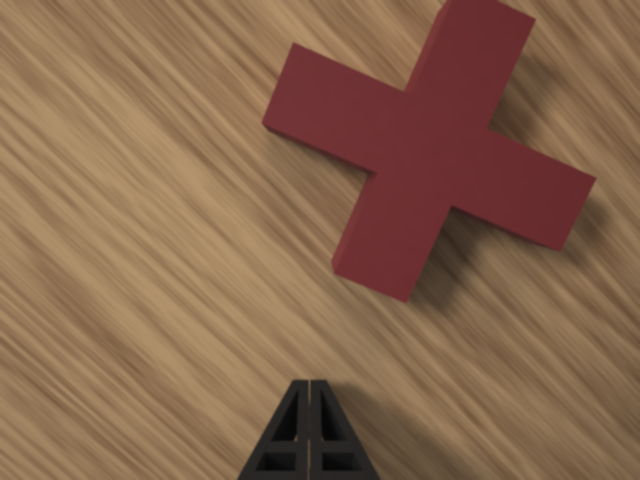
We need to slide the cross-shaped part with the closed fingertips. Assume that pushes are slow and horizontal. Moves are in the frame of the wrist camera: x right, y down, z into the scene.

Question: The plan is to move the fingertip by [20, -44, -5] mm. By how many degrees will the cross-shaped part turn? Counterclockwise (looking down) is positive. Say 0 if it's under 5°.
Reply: 0

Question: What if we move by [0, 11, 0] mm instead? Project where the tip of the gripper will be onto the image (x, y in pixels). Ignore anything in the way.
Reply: [309, 441]

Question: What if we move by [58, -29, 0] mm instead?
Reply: [519, 294]

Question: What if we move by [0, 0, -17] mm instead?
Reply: [307, 426]

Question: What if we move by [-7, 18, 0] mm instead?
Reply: [284, 467]
